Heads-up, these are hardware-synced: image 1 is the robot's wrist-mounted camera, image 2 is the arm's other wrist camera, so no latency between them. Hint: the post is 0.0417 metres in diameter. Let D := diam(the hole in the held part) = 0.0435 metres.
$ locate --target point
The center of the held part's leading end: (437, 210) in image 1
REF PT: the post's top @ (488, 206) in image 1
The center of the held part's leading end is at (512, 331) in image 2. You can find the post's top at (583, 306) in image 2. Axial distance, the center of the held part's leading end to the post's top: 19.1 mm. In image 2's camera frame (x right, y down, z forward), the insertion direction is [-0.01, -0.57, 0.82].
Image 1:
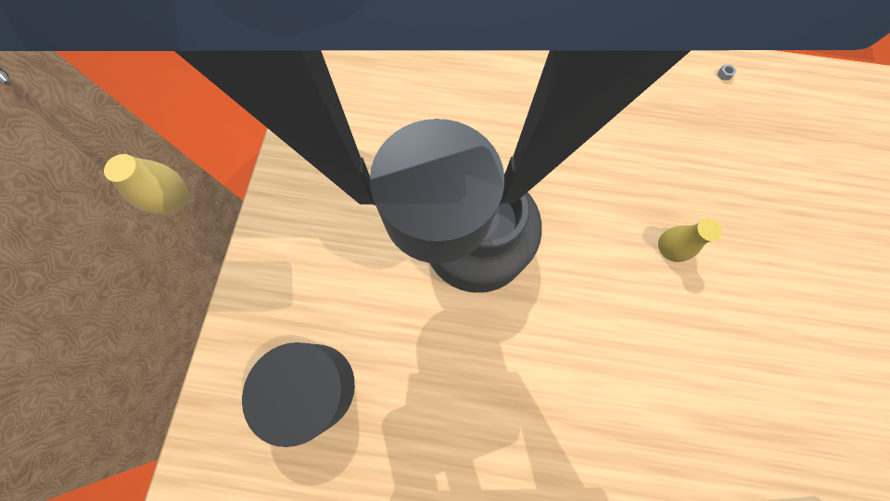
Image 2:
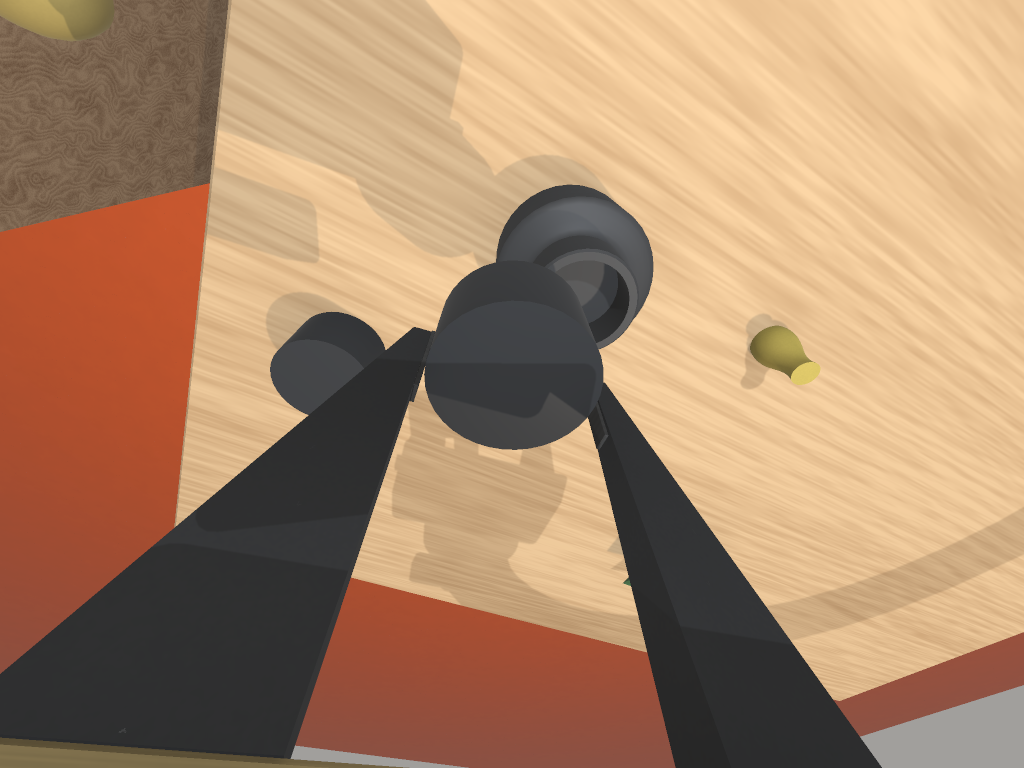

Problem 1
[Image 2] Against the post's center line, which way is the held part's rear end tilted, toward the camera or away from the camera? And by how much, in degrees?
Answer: 0°
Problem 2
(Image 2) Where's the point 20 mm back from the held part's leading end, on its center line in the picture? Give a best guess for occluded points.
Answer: (513, 363)
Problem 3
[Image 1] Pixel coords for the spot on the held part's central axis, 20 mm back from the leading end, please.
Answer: (437, 190)
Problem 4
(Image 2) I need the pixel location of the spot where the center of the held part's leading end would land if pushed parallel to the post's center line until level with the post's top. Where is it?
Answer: (511, 308)
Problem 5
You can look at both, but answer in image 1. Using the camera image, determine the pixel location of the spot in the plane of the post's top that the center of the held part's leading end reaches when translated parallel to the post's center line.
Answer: (437, 225)
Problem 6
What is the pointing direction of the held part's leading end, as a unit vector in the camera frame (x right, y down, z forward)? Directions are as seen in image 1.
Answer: [-0.01, 0.28, 0.96]
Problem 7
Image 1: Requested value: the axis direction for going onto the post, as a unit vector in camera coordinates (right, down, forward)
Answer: [-0.01, 0.28, 0.96]
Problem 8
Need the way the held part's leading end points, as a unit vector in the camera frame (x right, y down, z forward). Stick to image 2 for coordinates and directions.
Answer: [-0.01, -0.57, 0.82]
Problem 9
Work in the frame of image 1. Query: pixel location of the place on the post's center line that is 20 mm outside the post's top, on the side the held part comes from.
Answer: (493, 189)
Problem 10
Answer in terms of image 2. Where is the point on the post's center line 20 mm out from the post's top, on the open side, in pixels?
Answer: (592, 330)
